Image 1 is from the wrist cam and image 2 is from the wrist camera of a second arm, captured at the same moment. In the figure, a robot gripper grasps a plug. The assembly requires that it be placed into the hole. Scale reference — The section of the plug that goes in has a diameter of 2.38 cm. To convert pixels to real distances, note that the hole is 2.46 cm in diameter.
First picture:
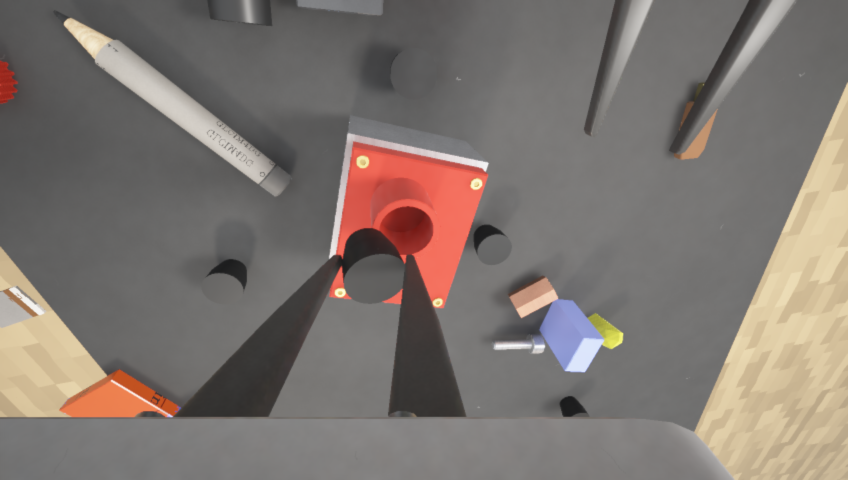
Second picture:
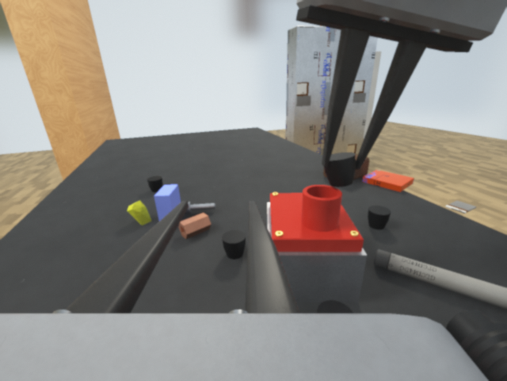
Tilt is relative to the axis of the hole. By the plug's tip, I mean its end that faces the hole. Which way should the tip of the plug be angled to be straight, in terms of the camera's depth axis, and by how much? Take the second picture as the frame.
Away from the camera, 2.3°

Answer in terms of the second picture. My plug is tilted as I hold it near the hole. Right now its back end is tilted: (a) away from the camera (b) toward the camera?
a

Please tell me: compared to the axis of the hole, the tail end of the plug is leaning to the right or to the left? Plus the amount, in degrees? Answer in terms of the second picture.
left, 11.5 deg

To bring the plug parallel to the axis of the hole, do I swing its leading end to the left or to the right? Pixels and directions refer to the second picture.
left

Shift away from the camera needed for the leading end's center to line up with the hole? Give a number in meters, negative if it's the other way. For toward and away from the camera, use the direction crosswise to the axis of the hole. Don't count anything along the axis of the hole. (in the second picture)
-0.0117

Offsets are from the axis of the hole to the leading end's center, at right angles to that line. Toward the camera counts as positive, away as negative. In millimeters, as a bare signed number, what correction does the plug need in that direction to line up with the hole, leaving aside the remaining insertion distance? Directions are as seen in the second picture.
11.7
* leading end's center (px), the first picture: (365, 245)
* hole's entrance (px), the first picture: (406, 231)
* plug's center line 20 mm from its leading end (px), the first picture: (375, 275)
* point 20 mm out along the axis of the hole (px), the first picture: (412, 254)
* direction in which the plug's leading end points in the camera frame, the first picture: [-0.30, -0.58, 0.76]
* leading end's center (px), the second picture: (341, 183)
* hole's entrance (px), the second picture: (322, 191)
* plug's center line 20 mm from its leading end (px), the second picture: (338, 159)
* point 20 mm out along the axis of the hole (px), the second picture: (324, 168)
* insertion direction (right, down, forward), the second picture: [0.03, 0.92, 0.39]
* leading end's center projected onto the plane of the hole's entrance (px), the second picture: (340, 188)
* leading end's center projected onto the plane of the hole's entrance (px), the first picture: (365, 240)
